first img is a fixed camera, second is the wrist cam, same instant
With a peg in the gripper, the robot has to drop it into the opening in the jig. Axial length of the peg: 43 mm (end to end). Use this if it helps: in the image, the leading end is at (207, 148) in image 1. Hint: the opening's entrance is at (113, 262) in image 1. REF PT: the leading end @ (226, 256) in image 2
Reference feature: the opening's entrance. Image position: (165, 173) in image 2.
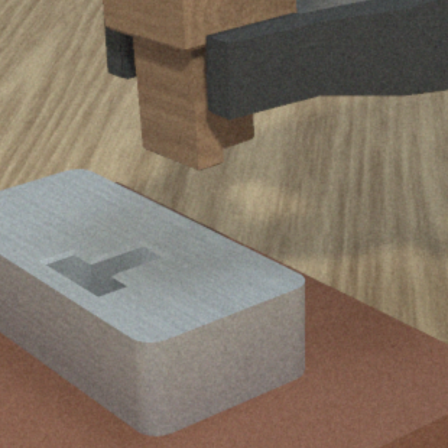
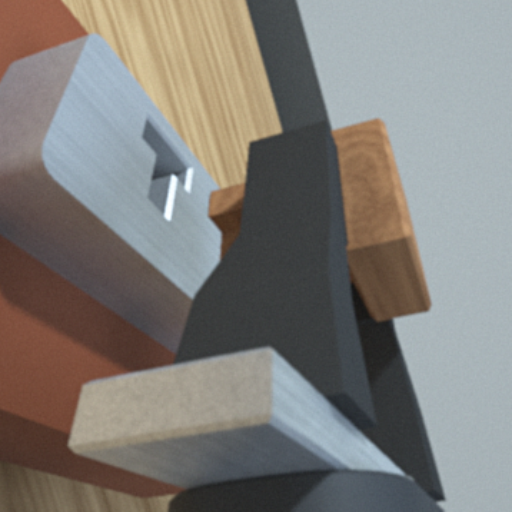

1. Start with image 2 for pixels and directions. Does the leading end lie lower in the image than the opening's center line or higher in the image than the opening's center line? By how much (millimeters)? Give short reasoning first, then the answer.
Leading end at (226, 256), opening at (165, 173)
Gap along the axis ≈ 19.6 mm
Pushed straight in, it lands at (152, 274)
Its miss has a component of 93.7 px down in the image
Scale that way ≈ 3.83 px/mm
Offset = 93.7 / 3.83 = 24.5 mm
=> 24.5 mm lower
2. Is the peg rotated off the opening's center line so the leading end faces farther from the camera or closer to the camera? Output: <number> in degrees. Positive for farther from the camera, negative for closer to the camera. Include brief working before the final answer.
Leading end at (226, 256)
30 mm back along its center line: (349, 228)
If it were straight, that would be at (348, 228)
The difference has a component of 0.9 px farther from the camera
At about 0.91 px/mm, that's 0.9 / 0.91 = 1.0 mm
Its tail end leans asin(1.0 / 30) = 2° that way, so its leading end points closer to the camera
=> -2
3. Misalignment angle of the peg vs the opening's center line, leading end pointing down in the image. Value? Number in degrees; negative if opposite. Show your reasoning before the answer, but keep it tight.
Leading end at (226, 256)
30 mm back along its center line: (349, 228)
If it were straight, that would be at (348, 228)
The difference has a component of 0.7 px down in the image
At about 4.5 px/mm, that's 0.7 / 4.5 = 0.2 mm
Its tail end leans asin(0.2 / 30) = 0° that way
=> 0
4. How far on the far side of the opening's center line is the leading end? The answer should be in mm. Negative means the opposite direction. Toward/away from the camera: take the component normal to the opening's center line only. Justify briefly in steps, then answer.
Image 2: leading end at (226, 256), opening at (165, 173)
Image 1: leading end at (207, 148), opening at (113, 262)
Let g be the gap along the axis, d the offset away from image 2's camera, and s the offset downward in image 2
s ≈ 24.4 mm
In image 2 it looks 7.6 mm out along the axis: 0.88 g + 0.47 d - 0.04 s = 7.6
In image 1 it looks 24.5 mm across the axis (right is positive): -0.96 d + 0.28 s = 24.5
Solving: g = 19.6 mm, d = -18.4 mm
=> -18.4
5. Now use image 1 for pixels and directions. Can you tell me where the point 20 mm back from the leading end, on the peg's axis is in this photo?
(202, 66)
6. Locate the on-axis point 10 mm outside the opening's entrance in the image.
(110, 223)
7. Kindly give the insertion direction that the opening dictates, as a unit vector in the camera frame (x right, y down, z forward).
[0.06, 0.88, 0.47]
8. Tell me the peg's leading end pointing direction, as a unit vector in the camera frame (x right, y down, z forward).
[0.09, 0.88, 0.46]
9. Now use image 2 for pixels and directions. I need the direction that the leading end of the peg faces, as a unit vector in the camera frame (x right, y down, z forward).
[-0.95, 0.25, 0.18]
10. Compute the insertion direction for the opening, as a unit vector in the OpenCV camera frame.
[-0.94, 0.25, 0.21]
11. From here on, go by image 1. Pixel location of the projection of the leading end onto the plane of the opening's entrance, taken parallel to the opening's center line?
(210, 223)
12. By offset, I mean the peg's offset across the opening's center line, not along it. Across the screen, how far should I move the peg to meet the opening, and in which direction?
23.7 mm to the left
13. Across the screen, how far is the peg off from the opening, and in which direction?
23.7 mm to the right
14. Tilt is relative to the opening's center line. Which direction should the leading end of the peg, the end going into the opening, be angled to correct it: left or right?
left
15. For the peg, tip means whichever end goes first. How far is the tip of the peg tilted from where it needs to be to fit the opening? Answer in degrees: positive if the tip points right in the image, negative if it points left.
+2°
